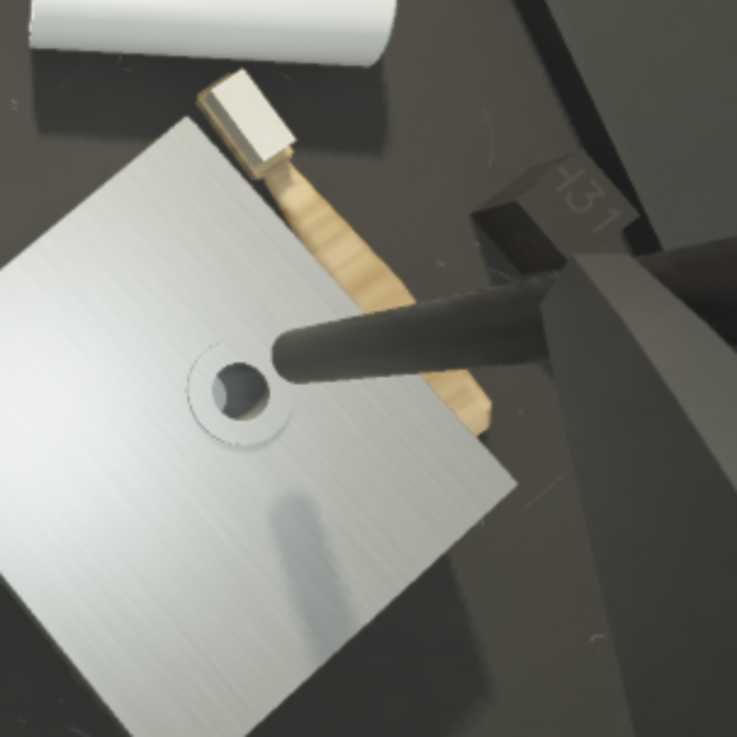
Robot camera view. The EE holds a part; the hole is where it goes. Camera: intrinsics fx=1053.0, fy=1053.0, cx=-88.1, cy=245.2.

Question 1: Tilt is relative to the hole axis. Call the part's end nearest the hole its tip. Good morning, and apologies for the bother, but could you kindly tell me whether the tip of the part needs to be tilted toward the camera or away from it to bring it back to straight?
Away

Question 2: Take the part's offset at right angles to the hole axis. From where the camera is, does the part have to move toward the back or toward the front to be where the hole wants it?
front

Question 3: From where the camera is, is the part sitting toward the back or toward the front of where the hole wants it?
back

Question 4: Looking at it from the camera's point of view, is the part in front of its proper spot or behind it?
behind

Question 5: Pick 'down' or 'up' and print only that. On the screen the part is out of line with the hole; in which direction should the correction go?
down

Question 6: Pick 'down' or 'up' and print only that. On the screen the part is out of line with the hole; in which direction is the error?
up
